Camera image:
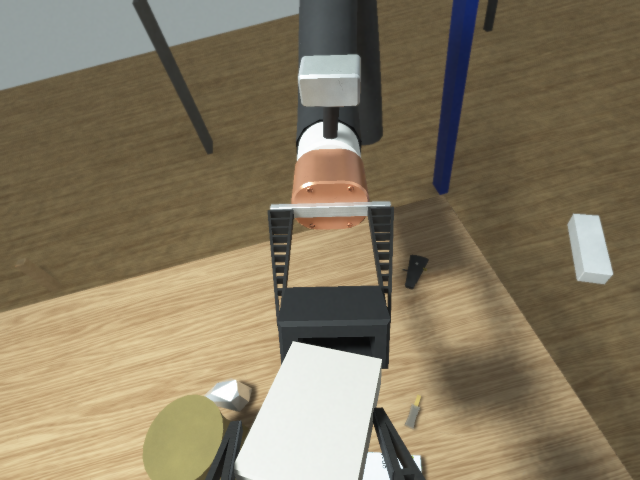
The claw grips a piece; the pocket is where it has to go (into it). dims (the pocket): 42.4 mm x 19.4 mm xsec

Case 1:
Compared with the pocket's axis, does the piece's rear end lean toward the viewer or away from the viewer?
Away
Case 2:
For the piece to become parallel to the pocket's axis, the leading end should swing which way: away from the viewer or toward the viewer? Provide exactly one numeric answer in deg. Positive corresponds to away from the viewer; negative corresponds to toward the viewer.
13
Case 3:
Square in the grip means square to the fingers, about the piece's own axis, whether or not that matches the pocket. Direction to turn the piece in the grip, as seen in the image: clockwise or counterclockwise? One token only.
clockwise
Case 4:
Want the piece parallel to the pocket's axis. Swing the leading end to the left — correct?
Yes
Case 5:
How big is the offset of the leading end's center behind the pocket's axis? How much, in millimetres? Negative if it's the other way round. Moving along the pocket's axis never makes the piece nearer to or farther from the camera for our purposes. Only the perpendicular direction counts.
-22.4
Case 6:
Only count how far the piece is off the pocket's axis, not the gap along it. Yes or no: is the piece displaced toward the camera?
Yes
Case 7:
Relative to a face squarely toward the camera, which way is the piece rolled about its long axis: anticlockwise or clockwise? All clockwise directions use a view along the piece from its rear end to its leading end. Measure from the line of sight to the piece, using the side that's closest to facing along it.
Anticlockwise
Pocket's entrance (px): (336, 352)
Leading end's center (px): (337, 360)
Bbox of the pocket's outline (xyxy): [297, 336, 375, 366]
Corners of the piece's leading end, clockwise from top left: (295, 341), (380, 358), (379, 380), (299, 363)
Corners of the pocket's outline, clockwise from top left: (297, 338), (375, 336), (374, 365), (299, 366)
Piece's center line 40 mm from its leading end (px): (307, 452)
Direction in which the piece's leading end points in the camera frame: [0.29, -0.54, 0.79]
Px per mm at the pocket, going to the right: 1.8
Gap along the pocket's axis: 35.7 mm
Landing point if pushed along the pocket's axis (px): (335, 317)
